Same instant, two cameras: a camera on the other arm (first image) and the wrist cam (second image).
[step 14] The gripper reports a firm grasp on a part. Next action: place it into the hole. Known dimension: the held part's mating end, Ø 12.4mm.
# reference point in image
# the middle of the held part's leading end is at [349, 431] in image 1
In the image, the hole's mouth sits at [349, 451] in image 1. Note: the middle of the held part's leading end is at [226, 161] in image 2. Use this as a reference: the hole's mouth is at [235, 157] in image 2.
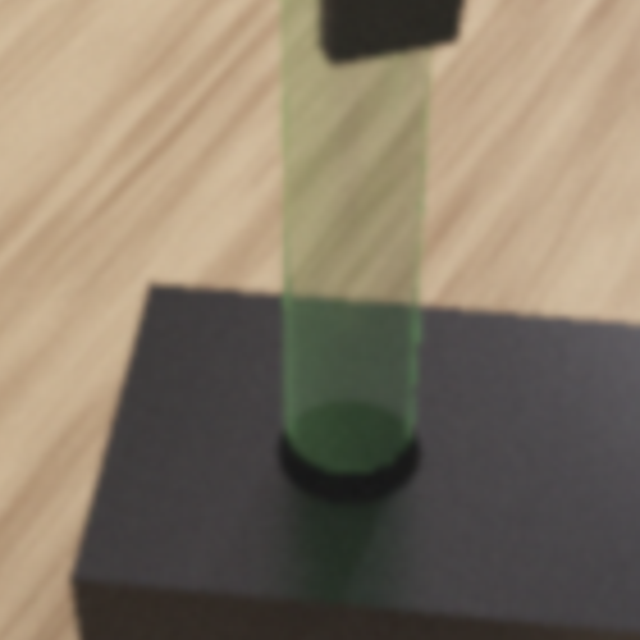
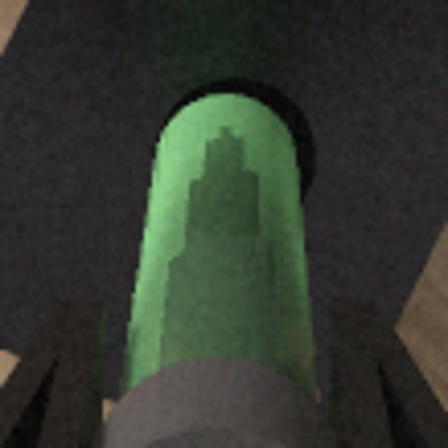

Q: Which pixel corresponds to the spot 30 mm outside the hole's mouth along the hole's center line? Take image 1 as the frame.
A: [355, 211]

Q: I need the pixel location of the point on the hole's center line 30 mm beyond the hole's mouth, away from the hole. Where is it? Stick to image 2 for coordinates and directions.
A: [235, 266]

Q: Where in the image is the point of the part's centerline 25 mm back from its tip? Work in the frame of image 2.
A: [223, 251]

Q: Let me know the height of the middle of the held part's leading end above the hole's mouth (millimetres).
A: 2.1

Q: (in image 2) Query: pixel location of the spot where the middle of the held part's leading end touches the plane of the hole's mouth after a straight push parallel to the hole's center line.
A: [226, 155]

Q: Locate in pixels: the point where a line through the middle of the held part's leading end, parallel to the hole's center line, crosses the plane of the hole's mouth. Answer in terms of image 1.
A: [348, 445]

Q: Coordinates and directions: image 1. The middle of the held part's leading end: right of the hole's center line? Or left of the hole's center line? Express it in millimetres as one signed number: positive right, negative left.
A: 0.0

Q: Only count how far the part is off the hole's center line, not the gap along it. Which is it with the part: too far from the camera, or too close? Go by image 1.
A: Too far from the camera, 0.8 mm.

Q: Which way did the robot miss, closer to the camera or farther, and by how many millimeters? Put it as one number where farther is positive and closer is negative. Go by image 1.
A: +0.8 mm
